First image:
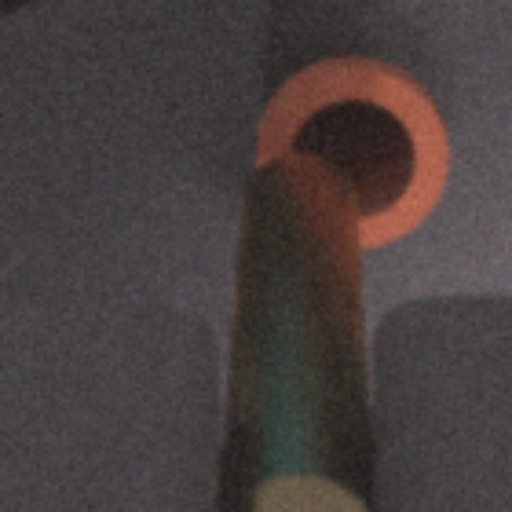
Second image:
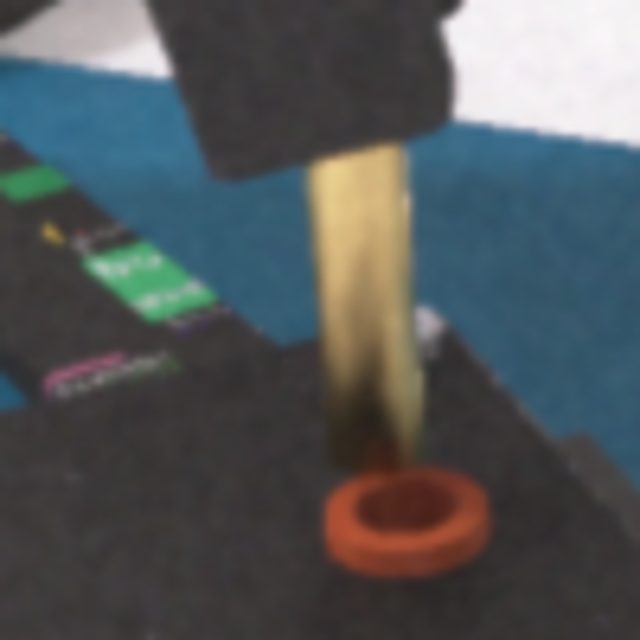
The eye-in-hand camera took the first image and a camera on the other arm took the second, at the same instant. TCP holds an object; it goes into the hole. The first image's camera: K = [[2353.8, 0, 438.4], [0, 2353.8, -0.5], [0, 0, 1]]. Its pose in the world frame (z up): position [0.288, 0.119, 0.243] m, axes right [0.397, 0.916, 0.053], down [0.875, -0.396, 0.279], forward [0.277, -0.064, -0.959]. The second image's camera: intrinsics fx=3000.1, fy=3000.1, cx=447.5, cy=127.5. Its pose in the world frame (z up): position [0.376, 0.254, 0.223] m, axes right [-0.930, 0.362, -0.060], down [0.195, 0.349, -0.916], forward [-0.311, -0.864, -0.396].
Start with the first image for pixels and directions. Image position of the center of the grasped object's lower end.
(299, 208)

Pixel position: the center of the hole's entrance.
(352, 159)

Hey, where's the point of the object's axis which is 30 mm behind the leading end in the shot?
(297, 495)

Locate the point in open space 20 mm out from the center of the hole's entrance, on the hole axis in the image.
(361, 319)

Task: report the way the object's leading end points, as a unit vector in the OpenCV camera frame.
[-0.05, -0.28, 0.96]

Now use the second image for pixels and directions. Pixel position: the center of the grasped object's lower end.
(377, 453)

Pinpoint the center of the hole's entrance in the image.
(406, 507)

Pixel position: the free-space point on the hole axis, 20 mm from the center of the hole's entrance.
(383, 207)

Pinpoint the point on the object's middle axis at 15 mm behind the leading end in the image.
(359, 231)

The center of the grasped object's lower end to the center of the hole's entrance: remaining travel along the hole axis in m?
0.002 m

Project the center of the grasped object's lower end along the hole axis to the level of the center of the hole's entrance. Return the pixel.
(380, 485)

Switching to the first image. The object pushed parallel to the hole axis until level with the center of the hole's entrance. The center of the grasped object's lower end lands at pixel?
(299, 192)

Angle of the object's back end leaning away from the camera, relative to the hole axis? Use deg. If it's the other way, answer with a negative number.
0

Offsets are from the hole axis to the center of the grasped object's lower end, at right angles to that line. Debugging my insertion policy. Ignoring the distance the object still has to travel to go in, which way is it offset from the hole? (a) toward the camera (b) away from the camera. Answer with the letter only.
b
